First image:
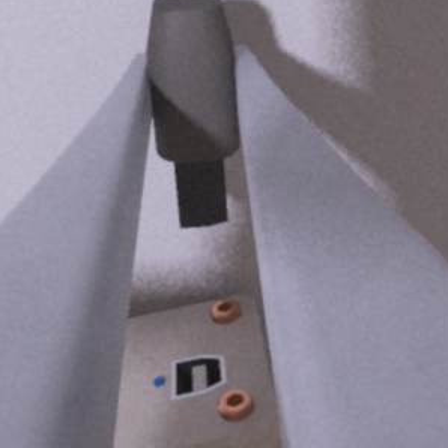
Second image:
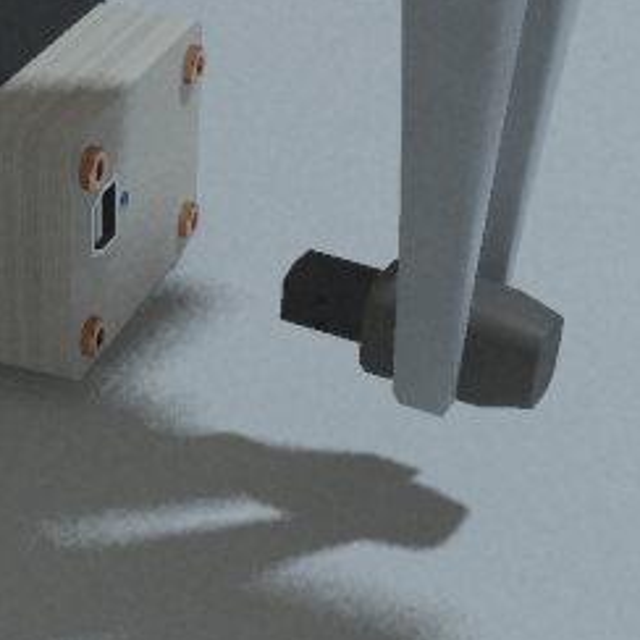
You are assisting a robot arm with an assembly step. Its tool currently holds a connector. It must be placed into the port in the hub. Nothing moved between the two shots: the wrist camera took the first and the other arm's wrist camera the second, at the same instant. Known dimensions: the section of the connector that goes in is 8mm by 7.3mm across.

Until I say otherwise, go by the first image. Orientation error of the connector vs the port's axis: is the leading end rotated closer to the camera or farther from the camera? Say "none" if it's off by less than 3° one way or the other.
none
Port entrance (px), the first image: (198, 374)
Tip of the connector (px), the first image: (203, 215)
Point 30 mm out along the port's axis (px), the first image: (155, 218)
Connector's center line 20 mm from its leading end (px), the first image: (194, 93)
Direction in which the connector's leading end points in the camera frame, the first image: [0.07, 0.94, 0.34]
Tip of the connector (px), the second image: (293, 287)
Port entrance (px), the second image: (104, 218)
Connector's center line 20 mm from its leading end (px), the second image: (439, 330)
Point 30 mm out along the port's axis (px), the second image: (319, 264)
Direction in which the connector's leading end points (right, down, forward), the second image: [-0.89, -0.31, 0.33]
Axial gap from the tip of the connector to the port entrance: 28.8 mm
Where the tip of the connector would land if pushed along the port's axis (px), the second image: (82, 242)
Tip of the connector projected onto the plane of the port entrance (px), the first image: (242, 365)
